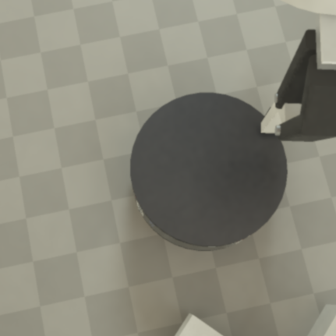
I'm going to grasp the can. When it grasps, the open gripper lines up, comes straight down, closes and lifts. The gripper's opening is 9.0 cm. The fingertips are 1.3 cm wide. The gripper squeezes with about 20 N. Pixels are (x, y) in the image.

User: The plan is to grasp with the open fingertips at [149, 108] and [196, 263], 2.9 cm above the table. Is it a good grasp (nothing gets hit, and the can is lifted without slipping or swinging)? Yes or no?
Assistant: Yes
